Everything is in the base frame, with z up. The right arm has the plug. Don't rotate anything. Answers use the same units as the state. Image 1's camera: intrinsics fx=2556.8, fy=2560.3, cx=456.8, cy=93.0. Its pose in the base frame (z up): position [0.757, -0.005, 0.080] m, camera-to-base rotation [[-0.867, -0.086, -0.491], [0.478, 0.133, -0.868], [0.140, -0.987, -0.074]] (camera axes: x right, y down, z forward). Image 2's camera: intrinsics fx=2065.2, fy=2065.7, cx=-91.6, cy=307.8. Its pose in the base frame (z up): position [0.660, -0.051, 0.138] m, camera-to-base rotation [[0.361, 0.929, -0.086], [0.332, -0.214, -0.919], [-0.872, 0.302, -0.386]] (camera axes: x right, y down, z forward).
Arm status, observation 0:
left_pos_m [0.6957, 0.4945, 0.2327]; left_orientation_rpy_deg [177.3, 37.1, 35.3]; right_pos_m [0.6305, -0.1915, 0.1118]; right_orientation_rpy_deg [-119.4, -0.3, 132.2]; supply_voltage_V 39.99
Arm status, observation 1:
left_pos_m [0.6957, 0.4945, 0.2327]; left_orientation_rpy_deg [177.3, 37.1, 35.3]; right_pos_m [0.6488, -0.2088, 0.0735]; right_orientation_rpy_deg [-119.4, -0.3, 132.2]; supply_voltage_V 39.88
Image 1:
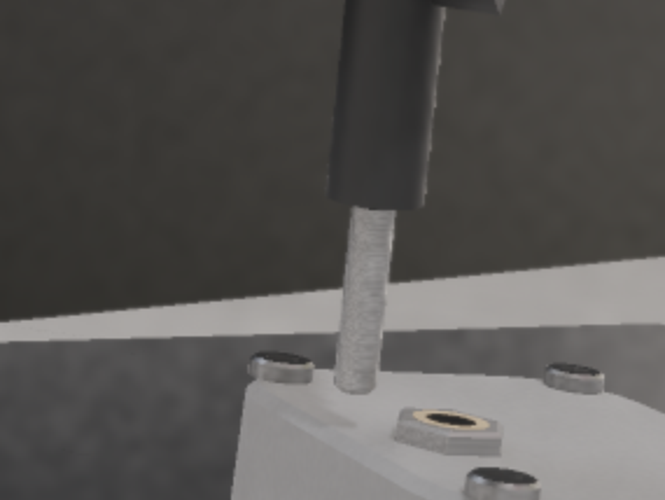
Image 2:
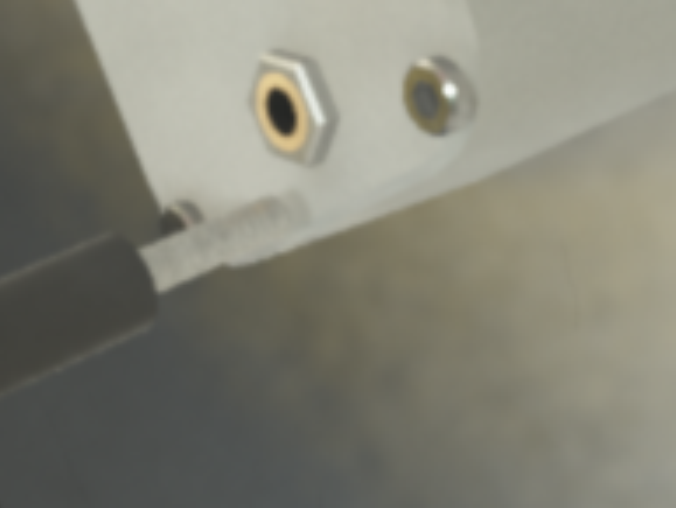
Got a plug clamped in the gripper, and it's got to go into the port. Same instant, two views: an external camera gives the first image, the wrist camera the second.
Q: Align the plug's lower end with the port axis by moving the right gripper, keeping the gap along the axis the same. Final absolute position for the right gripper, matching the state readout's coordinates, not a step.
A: [0.6406, -0.2047, 0.0735]

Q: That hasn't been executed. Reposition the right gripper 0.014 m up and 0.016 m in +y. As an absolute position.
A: [0.6488, -0.1928, 0.0875]

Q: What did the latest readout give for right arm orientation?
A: [-119.4, -0.3, 132.2]
